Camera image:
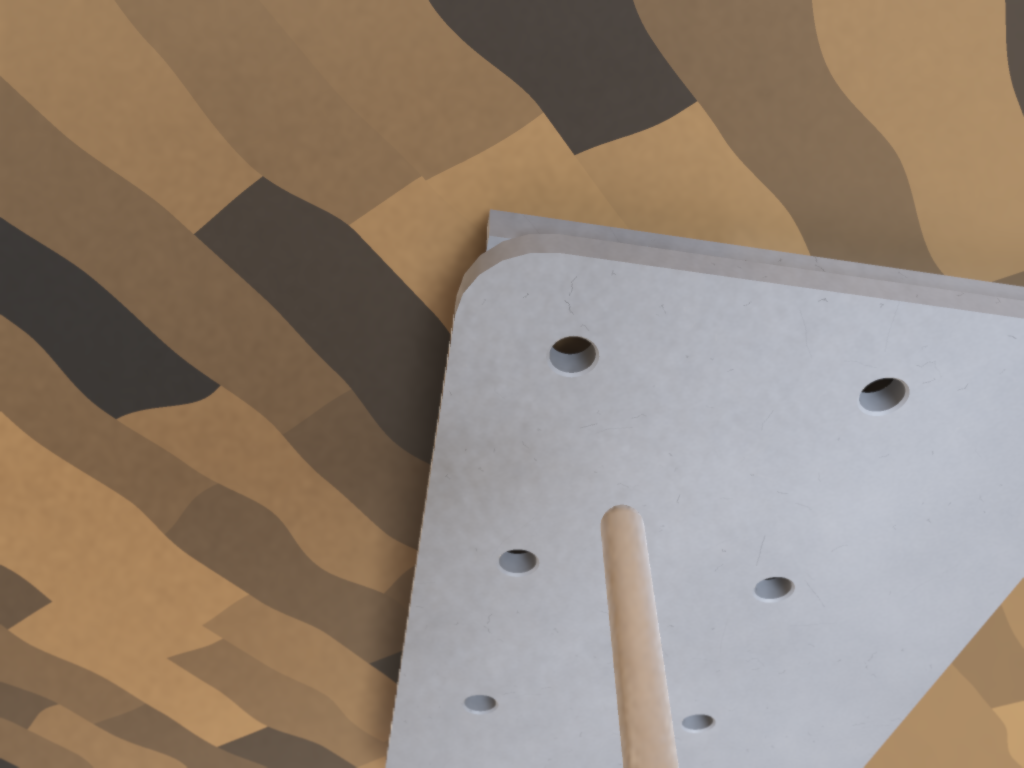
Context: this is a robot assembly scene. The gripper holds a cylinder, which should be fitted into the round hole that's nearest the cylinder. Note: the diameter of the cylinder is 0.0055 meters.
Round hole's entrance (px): (572, 356)
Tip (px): (620, 510)
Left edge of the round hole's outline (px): (549, 359)
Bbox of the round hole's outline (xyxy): [549, 338, 595, 374]
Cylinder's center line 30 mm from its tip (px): (646, 727)
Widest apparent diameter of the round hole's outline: 47 px
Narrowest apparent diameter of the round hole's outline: 36 px
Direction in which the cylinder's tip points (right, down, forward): [0.00, -0.65, 0.76]
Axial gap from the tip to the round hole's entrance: 36 mm
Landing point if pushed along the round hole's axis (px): (599, 341)
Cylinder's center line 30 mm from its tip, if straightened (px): (646, 727)
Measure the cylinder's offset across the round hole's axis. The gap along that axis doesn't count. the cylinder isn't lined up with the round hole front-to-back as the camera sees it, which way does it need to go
back, away from the camera
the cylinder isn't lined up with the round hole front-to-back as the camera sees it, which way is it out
forward, toward the camera
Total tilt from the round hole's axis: 0°
